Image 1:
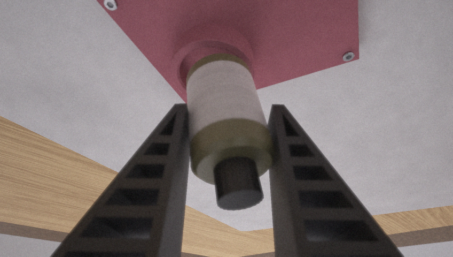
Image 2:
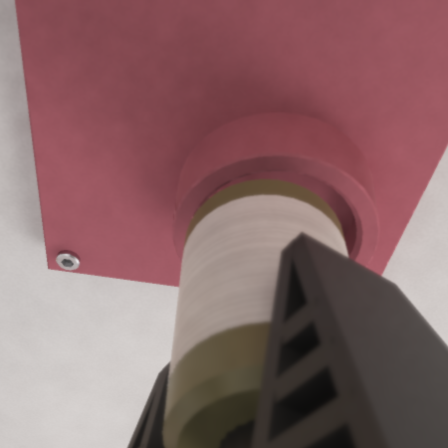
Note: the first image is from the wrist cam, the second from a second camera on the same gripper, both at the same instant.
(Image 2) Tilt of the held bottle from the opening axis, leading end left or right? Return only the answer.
Left
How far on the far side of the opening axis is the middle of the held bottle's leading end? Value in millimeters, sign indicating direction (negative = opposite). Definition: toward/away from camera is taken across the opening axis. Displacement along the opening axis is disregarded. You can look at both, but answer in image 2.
-6
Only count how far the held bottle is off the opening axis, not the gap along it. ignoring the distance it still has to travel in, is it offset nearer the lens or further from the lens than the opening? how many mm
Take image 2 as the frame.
nearer the lens, 6 mm
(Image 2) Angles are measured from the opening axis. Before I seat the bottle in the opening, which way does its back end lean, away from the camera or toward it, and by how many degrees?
Toward the camera, by 9 degrees.
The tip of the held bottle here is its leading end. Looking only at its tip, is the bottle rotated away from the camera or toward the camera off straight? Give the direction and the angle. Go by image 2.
Away from the camera, 9°
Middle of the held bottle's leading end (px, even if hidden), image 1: (218, 78)
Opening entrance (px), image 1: (212, 76)
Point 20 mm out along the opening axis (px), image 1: (210, 106)
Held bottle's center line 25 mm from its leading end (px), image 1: (225, 117)
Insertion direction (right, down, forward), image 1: [0.01, -0.81, 0.59]
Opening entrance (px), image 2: (275, 241)
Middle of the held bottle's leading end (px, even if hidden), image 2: (264, 245)
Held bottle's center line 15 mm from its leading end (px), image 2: (266, 295)
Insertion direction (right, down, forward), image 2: [0.01, -0.81, 0.59]
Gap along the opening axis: 8 mm
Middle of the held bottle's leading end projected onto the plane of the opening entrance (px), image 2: (264, 219)
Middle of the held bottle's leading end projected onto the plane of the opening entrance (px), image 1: (219, 68)
